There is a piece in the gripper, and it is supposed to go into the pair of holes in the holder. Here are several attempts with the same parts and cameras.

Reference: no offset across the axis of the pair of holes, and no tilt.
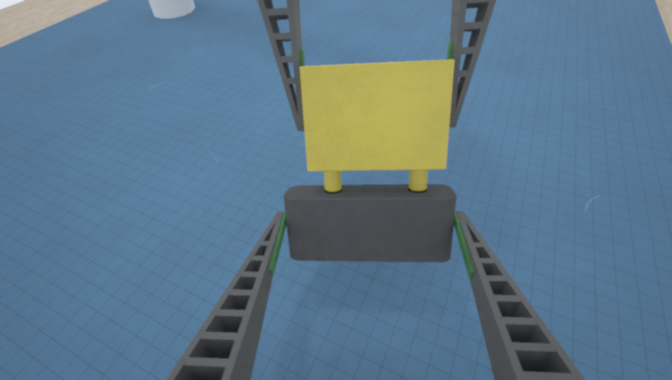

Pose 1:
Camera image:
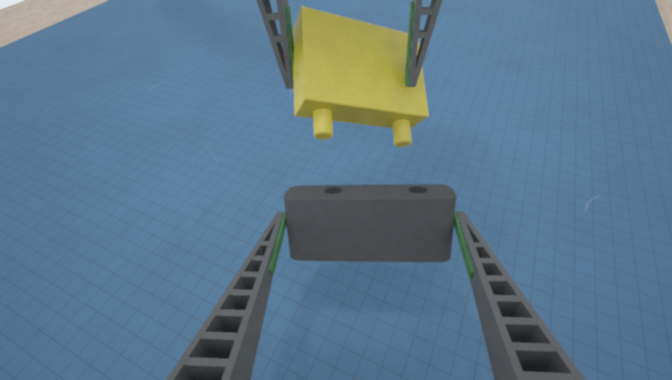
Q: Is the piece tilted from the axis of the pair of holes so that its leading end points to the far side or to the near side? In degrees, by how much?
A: 33° to the near side
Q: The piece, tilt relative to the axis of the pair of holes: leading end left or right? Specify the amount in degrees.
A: 4° right
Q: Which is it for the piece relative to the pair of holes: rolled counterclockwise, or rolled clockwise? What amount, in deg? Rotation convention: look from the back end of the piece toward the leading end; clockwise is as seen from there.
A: 29° counterclockwise
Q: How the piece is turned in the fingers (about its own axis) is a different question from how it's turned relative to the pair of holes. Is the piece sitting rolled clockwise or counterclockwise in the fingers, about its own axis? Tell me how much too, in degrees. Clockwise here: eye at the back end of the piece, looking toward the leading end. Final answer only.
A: 27° counterclockwise
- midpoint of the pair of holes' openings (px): (374, 190)
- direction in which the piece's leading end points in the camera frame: [0.06, 0.97, -0.22]

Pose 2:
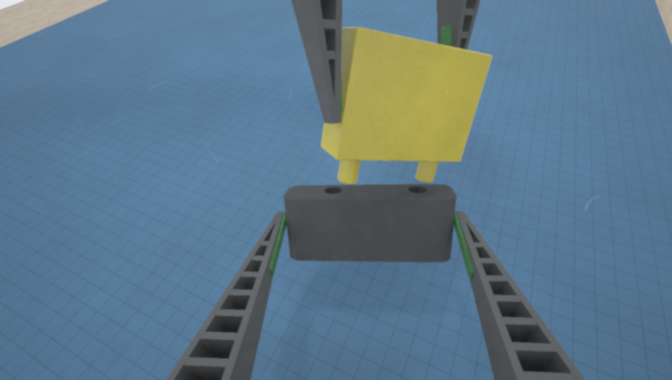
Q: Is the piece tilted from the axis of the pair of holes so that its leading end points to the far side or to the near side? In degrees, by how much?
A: 0°
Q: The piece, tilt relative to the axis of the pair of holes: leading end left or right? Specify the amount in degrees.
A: 11° left
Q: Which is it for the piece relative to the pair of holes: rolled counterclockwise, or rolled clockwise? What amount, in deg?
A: 29° counterclockwise
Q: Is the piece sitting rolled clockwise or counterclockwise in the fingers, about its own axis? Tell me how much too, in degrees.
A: 13° clockwise
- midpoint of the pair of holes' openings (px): (374, 190)
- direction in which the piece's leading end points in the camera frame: [-0.15, 0.92, 0.37]

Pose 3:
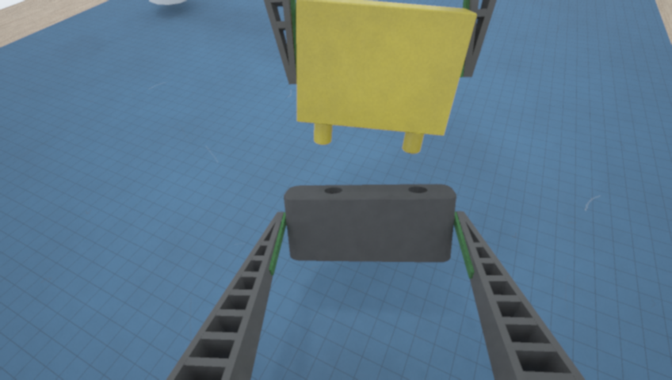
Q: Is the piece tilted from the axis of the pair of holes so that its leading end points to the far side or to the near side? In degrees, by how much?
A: 13° to the far side
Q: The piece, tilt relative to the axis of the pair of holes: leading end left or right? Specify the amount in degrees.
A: 7° left
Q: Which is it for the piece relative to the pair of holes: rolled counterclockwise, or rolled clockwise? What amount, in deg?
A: 0°
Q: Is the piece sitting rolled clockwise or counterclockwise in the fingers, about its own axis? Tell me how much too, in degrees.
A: 1° clockwise
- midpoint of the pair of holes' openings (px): (374, 190)
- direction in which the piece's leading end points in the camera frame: [-0.06, 0.82, 0.57]

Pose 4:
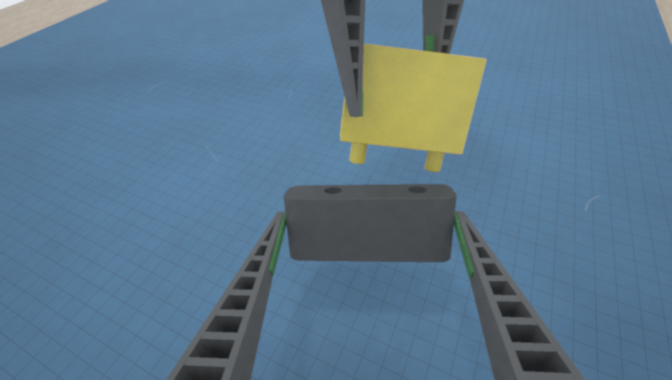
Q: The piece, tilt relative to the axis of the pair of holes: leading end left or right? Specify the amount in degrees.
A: 9° left
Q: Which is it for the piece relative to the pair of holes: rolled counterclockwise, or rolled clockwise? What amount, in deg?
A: 6° counterclockwise
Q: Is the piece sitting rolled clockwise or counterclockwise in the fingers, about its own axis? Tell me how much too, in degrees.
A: 30° clockwise
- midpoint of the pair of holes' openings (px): (374, 190)
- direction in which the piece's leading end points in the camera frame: [-0.11, 0.93, 0.36]

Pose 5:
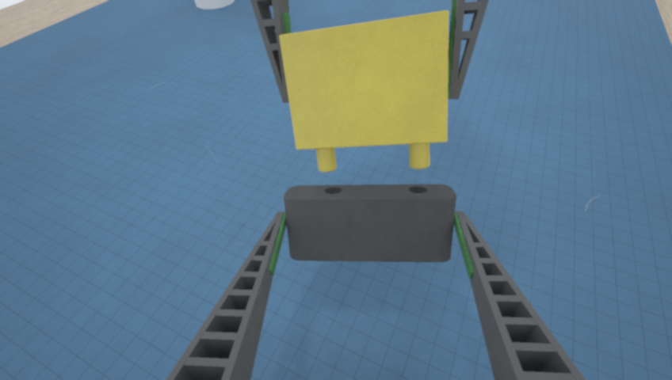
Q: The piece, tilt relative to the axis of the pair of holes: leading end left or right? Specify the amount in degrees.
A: 4° right
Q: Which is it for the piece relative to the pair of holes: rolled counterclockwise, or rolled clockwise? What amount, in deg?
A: 8° clockwise
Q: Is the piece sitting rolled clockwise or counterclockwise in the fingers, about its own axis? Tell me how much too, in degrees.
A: 0°
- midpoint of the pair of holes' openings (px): (374, 190)
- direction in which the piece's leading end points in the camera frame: [0.11, 0.93, 0.35]

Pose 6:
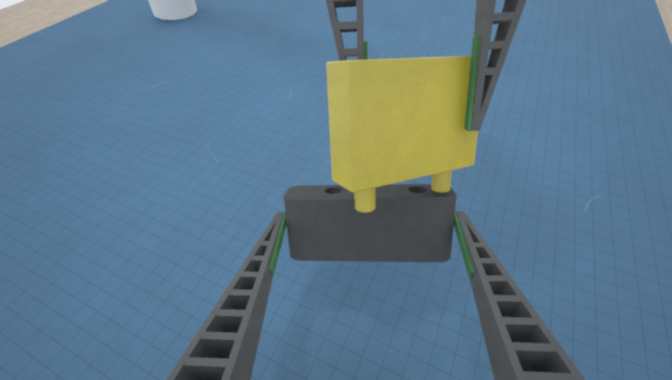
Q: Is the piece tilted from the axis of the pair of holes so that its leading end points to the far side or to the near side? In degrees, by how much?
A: 0°
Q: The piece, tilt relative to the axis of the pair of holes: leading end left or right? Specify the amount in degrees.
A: 0°
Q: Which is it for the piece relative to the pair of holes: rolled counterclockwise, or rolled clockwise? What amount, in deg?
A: 32° counterclockwise
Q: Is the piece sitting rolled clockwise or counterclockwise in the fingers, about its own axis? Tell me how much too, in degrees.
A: 31° counterclockwise
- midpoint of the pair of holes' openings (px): (374, 190)
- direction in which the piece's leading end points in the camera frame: [0.04, 0.93, 0.35]

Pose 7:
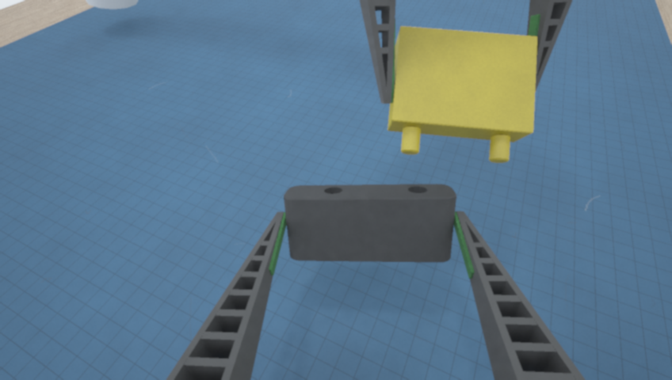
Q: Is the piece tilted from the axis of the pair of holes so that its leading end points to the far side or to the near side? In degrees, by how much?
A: 28° to the near side
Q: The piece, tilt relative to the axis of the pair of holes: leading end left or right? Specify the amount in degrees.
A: 2° left
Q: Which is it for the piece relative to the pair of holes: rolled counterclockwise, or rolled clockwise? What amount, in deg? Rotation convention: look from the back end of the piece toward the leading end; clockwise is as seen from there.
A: 2° counterclockwise
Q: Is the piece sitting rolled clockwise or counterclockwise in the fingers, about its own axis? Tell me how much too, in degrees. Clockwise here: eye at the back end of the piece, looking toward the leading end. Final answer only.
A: 9° clockwise
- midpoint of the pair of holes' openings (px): (374, 190)
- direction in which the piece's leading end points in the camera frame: [-0.10, 0.99, -0.10]
